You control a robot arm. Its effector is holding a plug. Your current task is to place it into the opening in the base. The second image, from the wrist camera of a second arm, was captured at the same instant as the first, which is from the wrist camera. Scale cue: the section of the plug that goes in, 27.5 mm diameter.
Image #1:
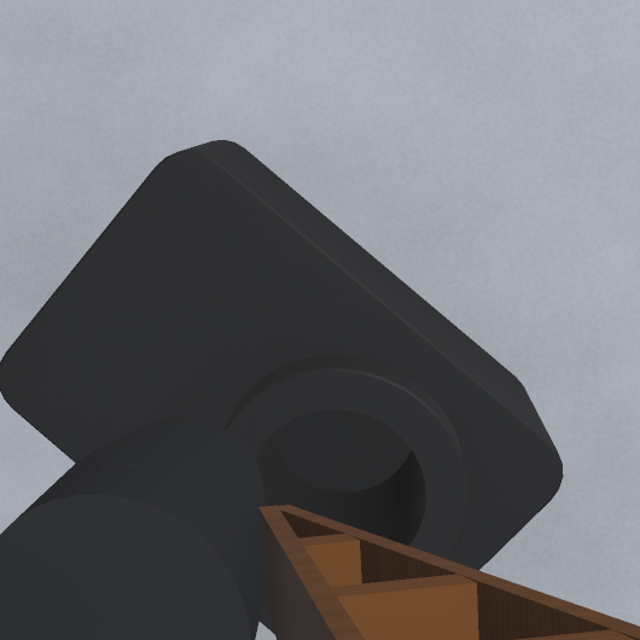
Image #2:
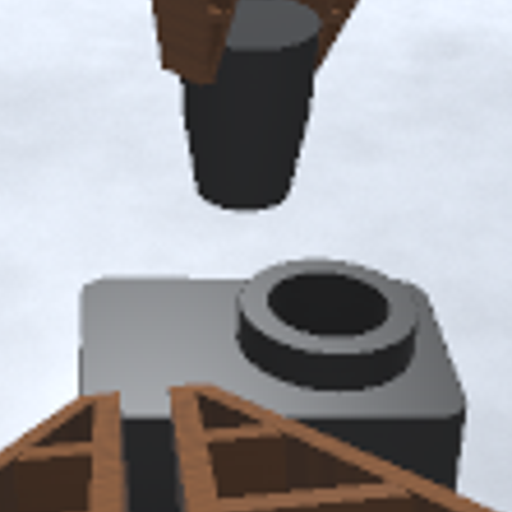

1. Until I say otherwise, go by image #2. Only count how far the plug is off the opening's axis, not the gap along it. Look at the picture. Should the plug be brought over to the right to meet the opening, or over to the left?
right
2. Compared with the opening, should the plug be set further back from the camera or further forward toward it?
Further back
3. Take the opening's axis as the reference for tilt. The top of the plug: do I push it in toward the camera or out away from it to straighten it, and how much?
Out away from the camera, 3 degrees
